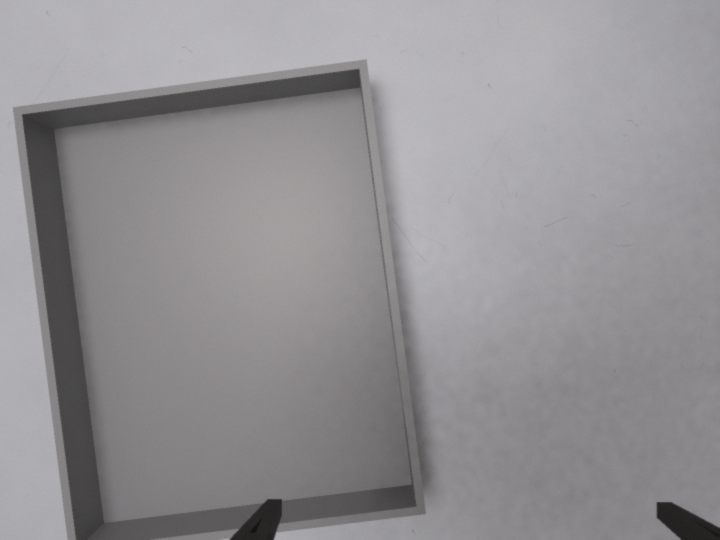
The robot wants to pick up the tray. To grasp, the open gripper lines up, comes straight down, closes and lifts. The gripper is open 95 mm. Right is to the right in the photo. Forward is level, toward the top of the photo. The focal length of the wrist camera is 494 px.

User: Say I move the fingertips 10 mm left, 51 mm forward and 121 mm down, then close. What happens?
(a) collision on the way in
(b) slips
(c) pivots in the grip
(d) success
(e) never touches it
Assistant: d

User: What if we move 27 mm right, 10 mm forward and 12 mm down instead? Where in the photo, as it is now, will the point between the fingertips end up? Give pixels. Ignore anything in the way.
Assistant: [555, 452]

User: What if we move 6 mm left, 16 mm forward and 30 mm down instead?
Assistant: [431, 411]
